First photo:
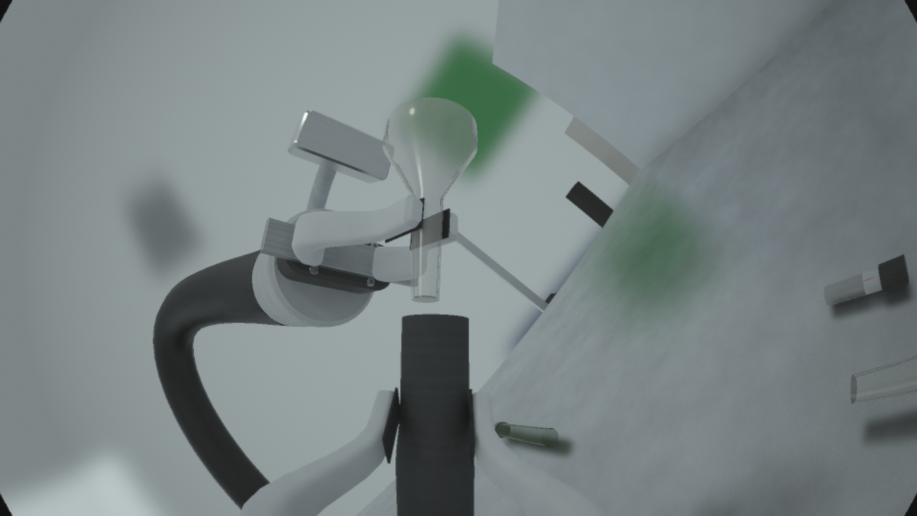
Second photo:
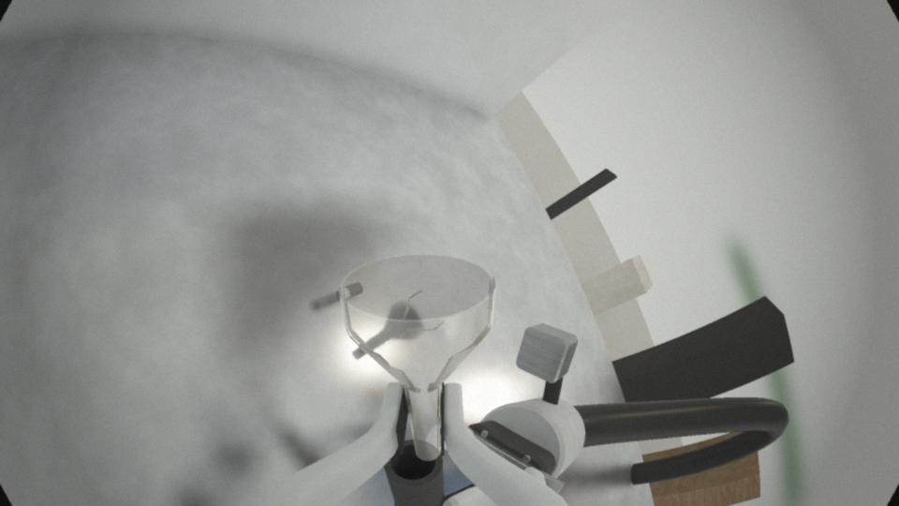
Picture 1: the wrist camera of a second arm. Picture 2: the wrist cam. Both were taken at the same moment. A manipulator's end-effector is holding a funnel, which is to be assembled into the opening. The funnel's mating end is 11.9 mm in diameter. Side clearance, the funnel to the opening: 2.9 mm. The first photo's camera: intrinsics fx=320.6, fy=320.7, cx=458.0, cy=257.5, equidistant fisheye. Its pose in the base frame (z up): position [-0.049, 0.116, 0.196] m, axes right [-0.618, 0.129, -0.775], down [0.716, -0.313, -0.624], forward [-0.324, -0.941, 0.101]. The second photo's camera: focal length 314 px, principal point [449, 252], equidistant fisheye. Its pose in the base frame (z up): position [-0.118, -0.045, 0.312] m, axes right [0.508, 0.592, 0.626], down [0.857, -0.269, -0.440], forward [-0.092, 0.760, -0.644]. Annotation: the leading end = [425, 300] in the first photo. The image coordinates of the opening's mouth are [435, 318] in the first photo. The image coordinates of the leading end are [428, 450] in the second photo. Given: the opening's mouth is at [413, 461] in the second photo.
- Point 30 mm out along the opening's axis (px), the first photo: [437, 238]
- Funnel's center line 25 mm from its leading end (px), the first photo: [426, 231]
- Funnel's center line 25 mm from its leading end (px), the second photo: [424, 410]
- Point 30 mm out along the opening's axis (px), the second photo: [405, 414]
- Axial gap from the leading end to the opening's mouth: 5.6 mm
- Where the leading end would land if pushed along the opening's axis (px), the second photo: [428, 458]
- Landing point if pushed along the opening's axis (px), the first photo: [424, 316]
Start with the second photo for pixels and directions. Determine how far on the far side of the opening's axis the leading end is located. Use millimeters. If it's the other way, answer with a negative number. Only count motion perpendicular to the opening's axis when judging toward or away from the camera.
+0.9
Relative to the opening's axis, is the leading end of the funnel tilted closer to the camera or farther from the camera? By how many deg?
1 deg farther
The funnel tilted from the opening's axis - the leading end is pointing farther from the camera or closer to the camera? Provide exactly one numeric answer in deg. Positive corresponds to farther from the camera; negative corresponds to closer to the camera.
+1
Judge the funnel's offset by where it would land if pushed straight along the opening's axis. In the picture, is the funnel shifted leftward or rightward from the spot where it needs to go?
It's shifted rightward.
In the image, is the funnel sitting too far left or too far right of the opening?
Right
